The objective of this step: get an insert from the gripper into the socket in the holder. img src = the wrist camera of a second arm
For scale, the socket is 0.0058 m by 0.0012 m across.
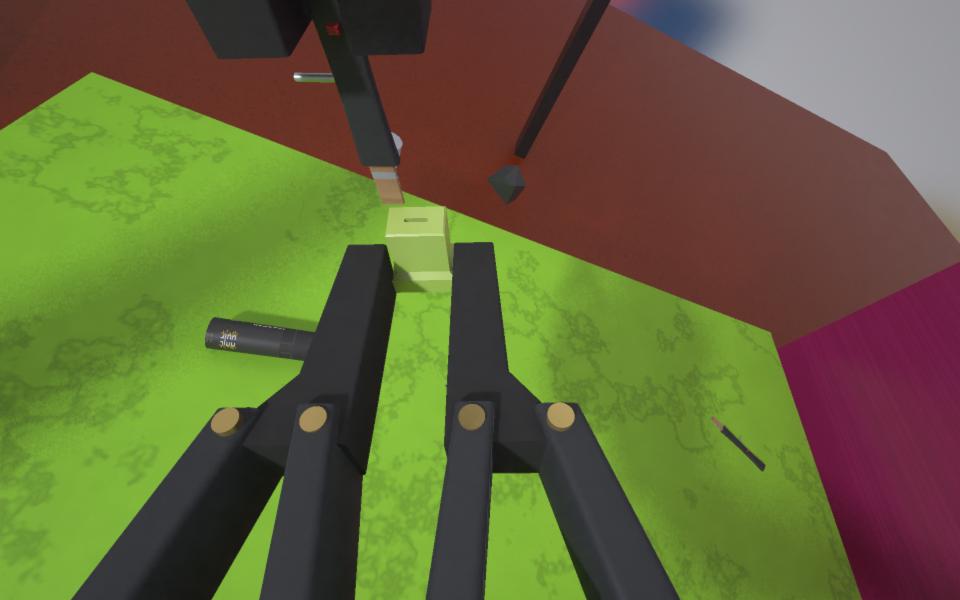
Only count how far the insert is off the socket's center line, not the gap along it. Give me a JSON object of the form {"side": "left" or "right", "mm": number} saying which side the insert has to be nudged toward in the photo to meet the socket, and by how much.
{"side": "right", "mm": 4.2}
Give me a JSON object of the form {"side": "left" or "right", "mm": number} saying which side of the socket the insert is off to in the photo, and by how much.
{"side": "left", "mm": 4.2}
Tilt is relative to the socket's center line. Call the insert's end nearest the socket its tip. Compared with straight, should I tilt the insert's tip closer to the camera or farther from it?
Closer to the camera.
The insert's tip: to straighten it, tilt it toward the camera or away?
Toward, by 5.3°.
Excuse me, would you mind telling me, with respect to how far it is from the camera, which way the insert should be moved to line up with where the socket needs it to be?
Nearer the camera
